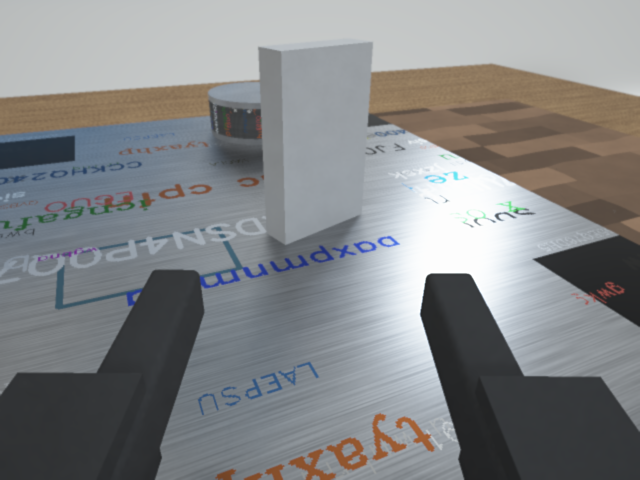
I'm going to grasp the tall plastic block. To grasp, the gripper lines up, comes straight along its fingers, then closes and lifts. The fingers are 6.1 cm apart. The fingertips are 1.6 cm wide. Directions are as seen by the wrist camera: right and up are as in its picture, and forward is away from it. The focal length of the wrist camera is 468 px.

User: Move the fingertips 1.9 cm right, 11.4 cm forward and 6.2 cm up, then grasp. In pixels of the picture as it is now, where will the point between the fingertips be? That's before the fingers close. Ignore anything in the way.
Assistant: (353, 149)

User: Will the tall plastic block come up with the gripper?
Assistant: No

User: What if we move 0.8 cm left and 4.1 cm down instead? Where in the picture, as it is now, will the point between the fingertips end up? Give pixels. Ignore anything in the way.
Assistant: (283, 438)

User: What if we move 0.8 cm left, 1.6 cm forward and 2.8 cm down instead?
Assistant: (287, 375)
